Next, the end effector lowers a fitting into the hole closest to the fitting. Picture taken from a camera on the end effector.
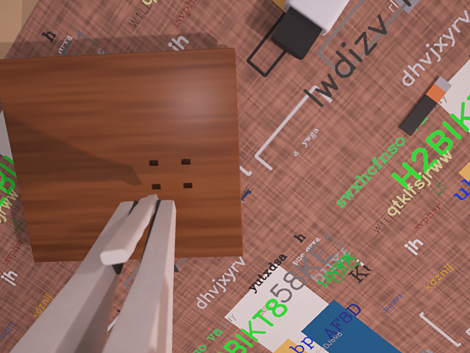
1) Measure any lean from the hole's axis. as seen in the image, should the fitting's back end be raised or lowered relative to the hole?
it should be raised.
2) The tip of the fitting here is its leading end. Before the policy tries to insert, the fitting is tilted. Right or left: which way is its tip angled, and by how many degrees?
Left, 4 degrees
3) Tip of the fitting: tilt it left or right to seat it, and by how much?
Right by 4°
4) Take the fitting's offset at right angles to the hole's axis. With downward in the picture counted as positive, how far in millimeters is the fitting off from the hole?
+2.9 mm
